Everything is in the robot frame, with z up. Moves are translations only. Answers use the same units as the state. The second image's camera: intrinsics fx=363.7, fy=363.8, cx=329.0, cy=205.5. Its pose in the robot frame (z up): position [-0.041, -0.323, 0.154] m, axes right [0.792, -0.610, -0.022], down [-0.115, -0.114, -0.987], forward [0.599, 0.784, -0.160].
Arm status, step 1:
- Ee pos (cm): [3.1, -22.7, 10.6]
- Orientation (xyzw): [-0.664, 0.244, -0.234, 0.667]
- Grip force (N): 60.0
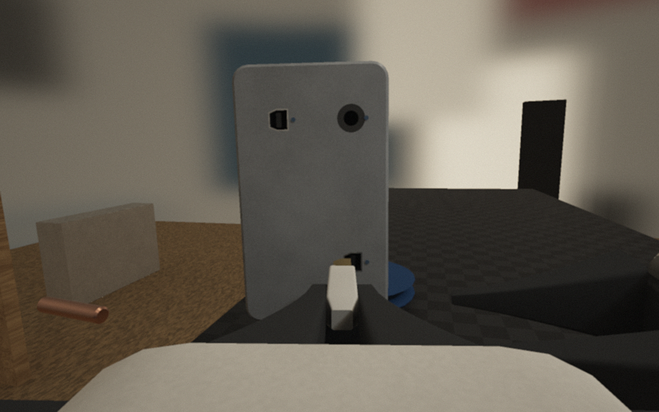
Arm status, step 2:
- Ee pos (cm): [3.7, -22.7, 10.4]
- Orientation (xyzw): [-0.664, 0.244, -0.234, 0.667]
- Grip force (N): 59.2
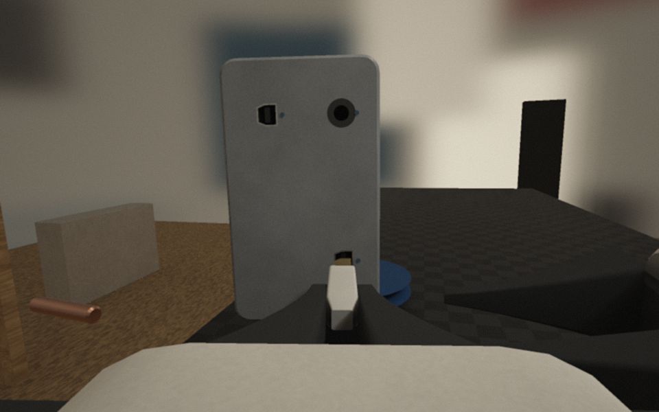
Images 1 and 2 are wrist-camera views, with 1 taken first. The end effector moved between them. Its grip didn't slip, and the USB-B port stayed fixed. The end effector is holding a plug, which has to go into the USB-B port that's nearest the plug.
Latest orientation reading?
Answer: [-0.664, 0.244, -0.234, 0.667]
